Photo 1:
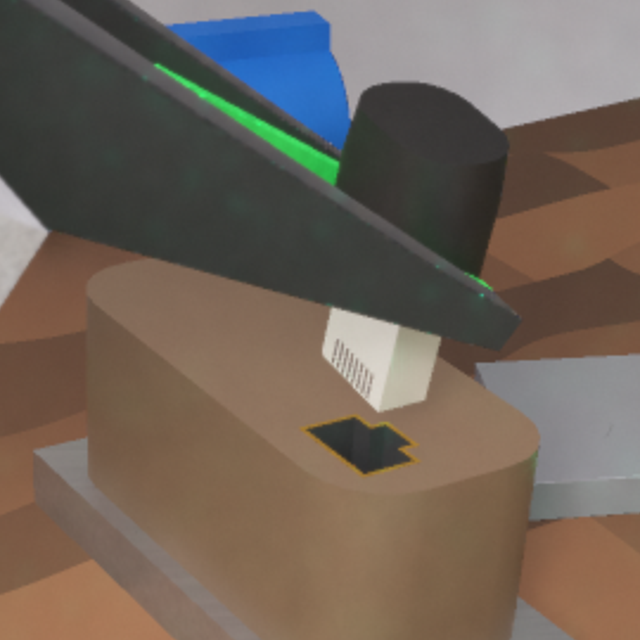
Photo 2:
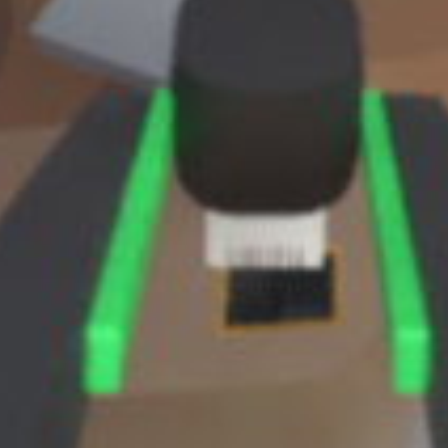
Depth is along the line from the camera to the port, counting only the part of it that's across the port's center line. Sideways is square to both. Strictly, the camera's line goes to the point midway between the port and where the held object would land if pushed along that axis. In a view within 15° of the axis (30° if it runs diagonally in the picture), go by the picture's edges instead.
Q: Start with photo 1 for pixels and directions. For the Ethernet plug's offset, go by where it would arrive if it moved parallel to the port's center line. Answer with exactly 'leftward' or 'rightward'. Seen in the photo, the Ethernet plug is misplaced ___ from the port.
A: rightward
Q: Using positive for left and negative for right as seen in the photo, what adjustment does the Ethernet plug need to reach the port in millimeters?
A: +0.9 mm
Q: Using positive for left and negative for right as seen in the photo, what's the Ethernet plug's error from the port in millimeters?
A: -0.9 mm
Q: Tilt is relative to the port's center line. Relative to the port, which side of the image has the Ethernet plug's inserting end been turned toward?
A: Left
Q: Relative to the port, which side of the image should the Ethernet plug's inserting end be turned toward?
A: Right
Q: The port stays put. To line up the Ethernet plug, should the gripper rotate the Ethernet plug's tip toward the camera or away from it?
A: Rotate the tip 9° toward the camera.
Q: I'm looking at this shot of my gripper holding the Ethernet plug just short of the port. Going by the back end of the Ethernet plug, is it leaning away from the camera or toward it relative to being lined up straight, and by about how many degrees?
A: Toward the camera, 9°
